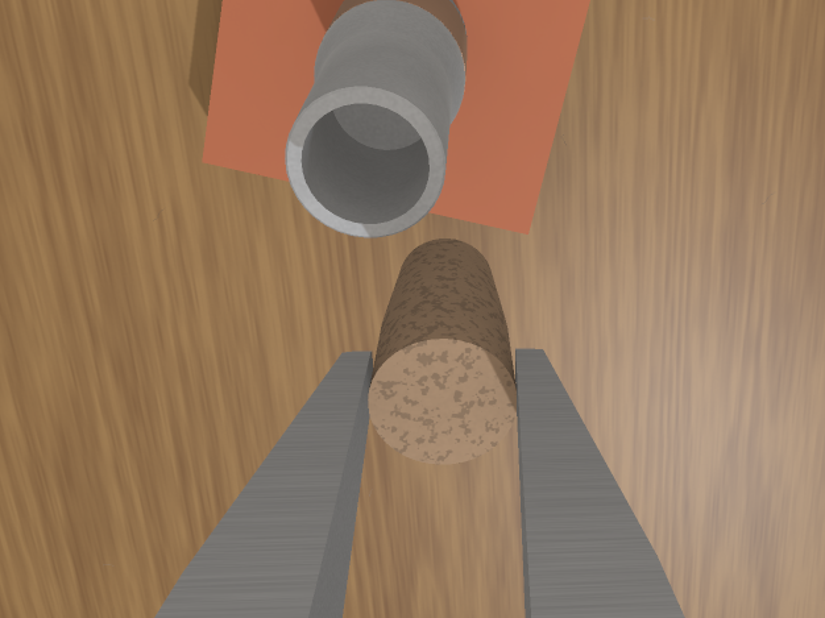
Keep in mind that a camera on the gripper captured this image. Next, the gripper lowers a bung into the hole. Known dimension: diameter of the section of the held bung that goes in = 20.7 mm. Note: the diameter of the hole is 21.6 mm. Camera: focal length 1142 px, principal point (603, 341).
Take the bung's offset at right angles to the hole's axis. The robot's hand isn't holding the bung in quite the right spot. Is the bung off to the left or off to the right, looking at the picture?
It's off to the right.
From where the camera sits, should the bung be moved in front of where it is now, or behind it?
in front
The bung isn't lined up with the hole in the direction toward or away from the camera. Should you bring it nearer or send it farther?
Nearer
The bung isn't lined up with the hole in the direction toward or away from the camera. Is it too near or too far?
Too far
